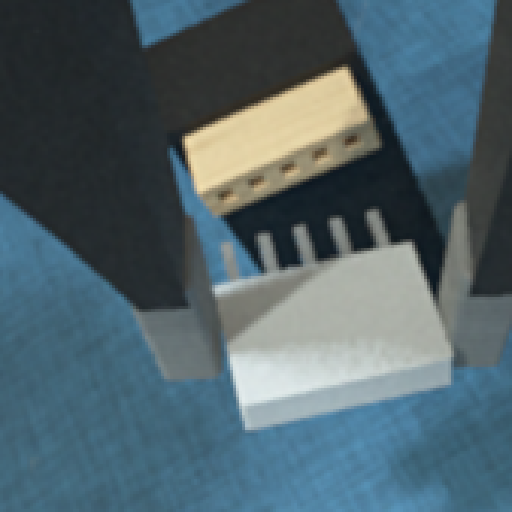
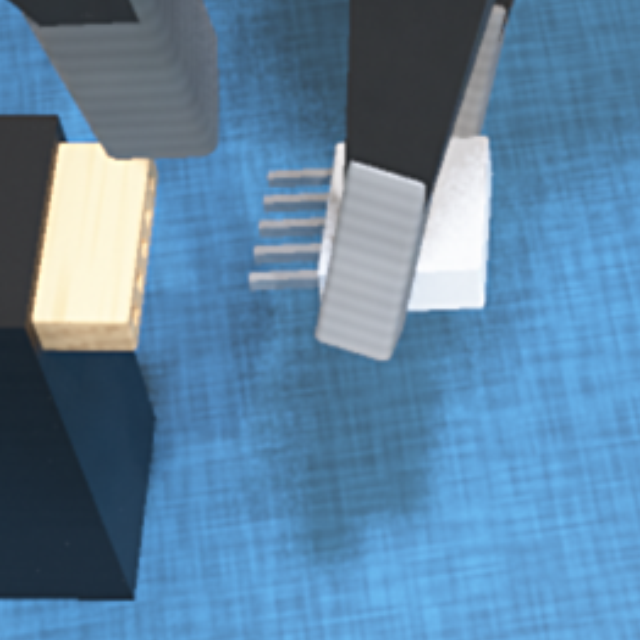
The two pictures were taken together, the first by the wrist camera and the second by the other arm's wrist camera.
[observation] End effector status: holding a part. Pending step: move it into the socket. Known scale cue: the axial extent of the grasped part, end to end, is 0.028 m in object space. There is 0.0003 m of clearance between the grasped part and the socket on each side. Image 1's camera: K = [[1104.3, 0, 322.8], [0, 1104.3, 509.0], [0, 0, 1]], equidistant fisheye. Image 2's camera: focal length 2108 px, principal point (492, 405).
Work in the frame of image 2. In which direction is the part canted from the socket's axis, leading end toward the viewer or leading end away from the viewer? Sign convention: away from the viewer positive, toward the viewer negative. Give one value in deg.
3
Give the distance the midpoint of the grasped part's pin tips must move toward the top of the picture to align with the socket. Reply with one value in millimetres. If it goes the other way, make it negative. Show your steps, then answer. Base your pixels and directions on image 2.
Leading end at (260, 229), socket at (143, 245)
Gap along the axis ≈ 15.4 mm
Pushed straight in, it lands at (137, 228)
Its miss has a component of 16.9 px toward the top of the picture
Scale that way ≈ 7.91 px/mm
Offset = 16.9 / 7.91 = 2.1 mm
Answer: -2.1
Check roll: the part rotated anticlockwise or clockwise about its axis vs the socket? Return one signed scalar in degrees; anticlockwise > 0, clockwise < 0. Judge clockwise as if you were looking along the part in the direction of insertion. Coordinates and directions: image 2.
-16
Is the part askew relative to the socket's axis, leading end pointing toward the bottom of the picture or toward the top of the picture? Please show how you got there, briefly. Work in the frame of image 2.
Leading end at (260, 229)
20 mm back along its center line: (418, 222)
If it were straight, that would be at (419, 230)
The difference has a component of 7.7 px toward the top of the picture
At about 8.02 px/mm, that's 7.7 / 8.02 = 1.0 mm
Its rear end leans asin(1.0 / 20) = 3° that way, so its leading end points toward the bottom of the picture
Answer: down
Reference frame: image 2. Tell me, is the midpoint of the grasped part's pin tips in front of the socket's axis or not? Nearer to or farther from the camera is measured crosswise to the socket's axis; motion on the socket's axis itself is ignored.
yes
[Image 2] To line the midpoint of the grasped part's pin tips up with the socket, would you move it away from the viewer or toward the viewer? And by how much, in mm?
away, 4.1 mm
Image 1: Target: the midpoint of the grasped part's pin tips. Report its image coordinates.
(299, 230)
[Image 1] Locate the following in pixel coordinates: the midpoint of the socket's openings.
(289, 169)
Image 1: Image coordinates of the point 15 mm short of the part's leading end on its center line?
(324, 311)
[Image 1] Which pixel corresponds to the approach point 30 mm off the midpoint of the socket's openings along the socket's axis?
(340, 328)
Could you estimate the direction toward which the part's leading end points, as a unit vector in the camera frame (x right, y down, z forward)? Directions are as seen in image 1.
[-0.23, -0.85, 0.48]
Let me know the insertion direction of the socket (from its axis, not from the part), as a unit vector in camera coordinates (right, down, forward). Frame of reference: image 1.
[-0.24, -0.88, 0.42]
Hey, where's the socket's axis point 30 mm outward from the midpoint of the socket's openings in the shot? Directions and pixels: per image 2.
(378, 246)
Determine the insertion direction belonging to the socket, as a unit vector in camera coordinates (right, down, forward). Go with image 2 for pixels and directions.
[-1.00, -0.01, 0.03]
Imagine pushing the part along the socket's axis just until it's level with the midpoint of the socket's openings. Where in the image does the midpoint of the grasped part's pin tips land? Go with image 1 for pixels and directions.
(275, 152)
